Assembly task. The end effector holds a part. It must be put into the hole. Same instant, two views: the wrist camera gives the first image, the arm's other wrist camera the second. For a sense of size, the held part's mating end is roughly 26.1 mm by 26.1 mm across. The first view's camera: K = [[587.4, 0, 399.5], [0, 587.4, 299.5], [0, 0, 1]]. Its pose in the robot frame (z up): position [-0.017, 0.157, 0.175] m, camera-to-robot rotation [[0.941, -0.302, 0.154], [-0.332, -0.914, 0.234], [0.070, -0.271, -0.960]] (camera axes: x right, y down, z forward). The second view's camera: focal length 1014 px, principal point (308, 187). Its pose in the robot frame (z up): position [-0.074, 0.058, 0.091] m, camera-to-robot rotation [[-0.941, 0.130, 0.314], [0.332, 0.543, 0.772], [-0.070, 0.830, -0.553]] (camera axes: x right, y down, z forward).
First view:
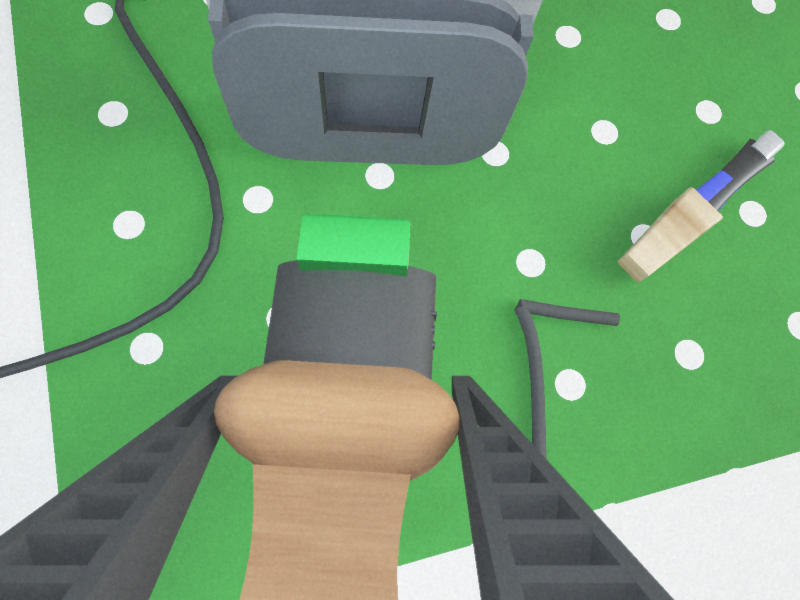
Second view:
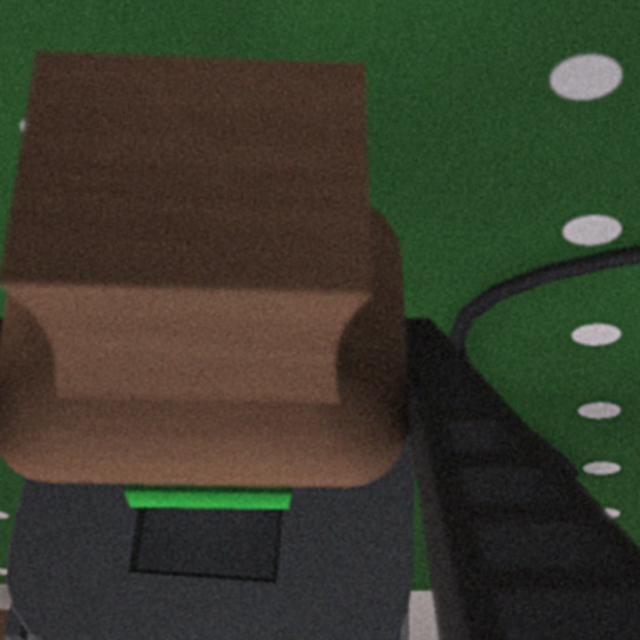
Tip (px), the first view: (360, 239)
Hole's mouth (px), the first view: (374, 108)
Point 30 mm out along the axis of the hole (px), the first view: (373, 207)
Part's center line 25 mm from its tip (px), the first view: (351, 330)
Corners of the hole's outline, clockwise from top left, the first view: (322, 74), (429, 79), (418, 136), (327, 133)
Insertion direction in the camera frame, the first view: [0.00, -0.96, 0.27]
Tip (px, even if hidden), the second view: (213, 432)
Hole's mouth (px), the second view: (211, 502)
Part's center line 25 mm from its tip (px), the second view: (210, 386)
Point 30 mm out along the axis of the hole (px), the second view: (198, 453)
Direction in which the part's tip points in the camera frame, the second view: [-0.06, 0.48, 0.87]
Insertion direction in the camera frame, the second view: [0.00, 0.55, 0.83]
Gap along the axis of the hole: 38.8 mm
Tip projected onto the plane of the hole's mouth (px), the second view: (228, 499)
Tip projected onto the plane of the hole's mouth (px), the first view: (362, 109)
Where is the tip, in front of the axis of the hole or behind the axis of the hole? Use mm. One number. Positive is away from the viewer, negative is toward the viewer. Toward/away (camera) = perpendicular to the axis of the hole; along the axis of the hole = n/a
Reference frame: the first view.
0.9
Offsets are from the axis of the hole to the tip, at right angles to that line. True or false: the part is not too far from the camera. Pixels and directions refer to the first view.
False
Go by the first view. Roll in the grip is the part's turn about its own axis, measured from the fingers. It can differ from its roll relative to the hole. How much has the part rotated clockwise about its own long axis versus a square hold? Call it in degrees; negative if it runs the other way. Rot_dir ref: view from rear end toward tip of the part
0.1
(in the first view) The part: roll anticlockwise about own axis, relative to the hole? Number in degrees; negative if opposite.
4.0
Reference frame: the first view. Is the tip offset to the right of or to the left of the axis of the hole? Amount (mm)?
Left, 3.4 mm
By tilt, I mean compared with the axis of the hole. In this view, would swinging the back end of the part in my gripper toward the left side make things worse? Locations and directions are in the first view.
Yes
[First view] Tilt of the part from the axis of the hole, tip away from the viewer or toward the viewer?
Away
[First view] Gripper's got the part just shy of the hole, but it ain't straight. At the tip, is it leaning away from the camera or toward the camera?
Away
